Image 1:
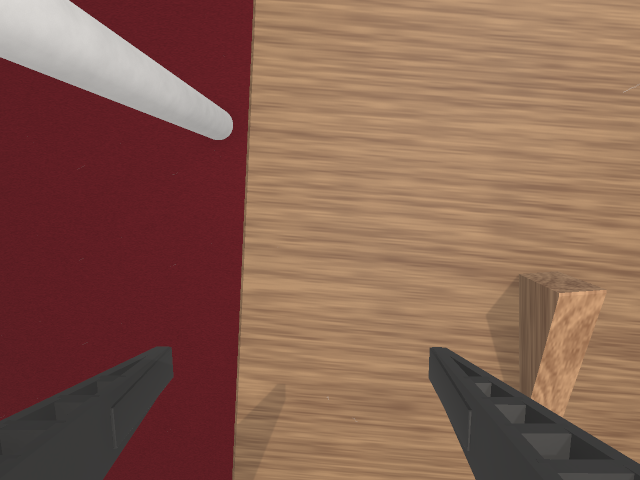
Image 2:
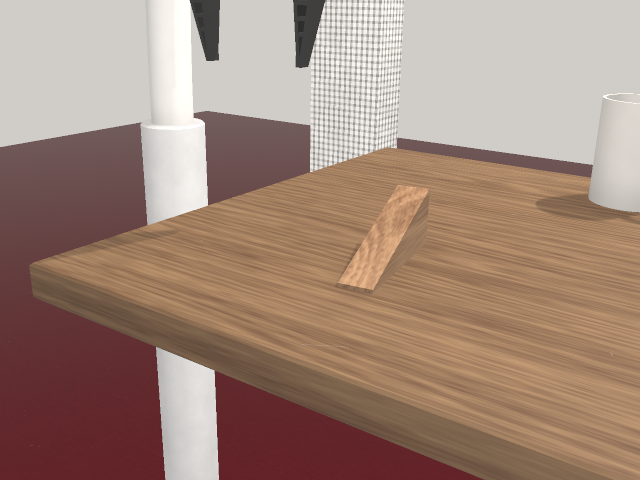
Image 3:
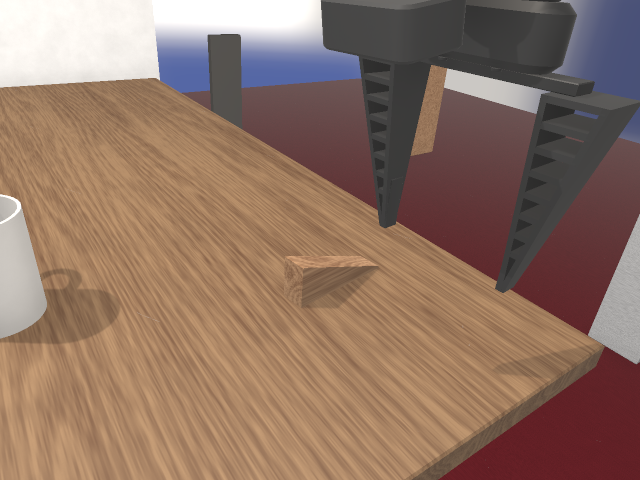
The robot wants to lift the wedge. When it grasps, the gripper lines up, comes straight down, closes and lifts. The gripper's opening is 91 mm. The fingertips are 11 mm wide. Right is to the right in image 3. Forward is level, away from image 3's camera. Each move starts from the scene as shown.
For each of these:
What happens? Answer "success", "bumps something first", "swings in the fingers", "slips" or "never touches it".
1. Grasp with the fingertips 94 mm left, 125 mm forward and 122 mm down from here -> success
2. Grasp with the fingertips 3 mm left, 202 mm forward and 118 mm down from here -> never touches it
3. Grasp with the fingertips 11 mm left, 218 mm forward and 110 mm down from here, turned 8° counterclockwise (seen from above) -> never touches it
